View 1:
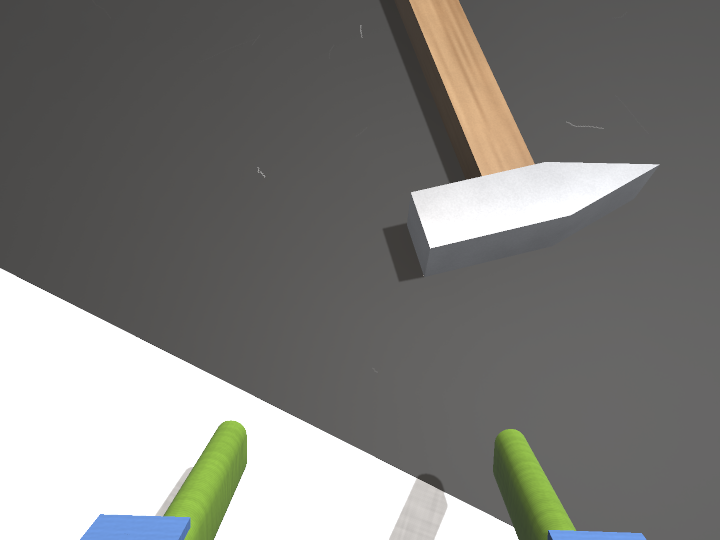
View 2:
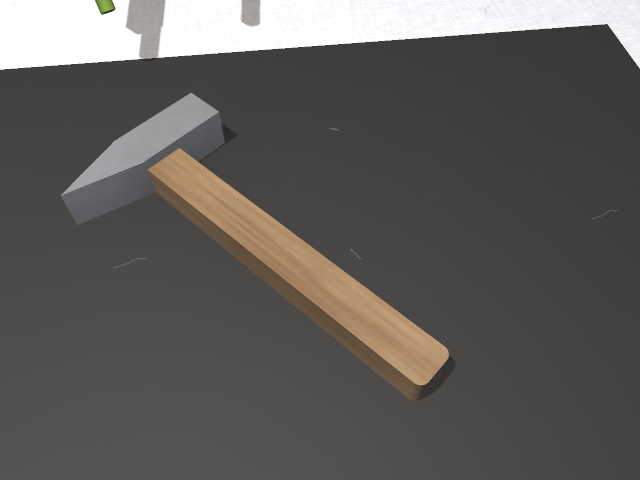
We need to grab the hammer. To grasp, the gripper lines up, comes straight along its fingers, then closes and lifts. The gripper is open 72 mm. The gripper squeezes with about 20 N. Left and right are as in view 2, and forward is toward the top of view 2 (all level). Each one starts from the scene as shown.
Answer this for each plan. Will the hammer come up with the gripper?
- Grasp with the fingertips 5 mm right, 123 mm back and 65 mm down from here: No
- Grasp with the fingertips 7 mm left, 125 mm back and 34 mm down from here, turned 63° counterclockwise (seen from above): Yes
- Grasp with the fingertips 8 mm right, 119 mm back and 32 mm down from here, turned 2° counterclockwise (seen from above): No
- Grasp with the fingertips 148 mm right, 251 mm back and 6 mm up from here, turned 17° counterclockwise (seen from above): No
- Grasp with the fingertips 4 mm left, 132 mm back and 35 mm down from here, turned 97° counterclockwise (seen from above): Yes
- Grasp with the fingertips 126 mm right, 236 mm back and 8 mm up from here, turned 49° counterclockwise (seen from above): No
